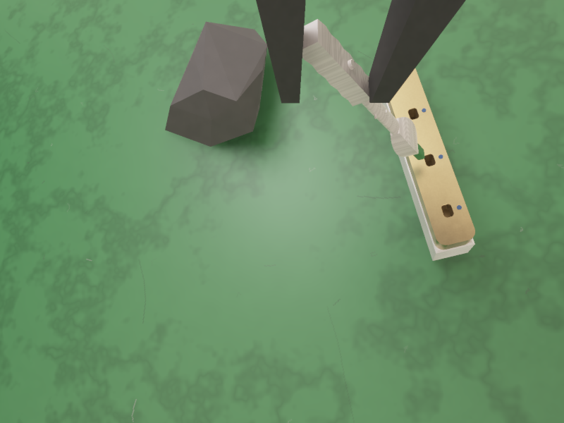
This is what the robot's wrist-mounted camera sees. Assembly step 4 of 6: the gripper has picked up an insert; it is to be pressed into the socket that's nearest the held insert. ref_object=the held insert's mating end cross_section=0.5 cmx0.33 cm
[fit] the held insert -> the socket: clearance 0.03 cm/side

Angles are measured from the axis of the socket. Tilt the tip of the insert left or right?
Left

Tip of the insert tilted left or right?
Right

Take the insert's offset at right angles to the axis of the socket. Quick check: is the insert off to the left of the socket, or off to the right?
It's off to the left.

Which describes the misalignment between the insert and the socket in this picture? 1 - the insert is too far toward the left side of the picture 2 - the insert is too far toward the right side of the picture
1

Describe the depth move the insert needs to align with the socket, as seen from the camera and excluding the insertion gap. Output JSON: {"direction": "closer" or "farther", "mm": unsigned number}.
{"direction": "farther", "mm": 2}

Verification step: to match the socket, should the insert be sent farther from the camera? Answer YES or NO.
YES

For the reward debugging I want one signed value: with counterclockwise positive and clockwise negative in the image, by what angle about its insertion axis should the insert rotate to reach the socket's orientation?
12°

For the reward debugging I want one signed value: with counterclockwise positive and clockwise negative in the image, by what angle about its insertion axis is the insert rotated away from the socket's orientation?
-12°

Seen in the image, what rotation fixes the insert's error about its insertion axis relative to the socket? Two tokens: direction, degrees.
anticlockwise 12
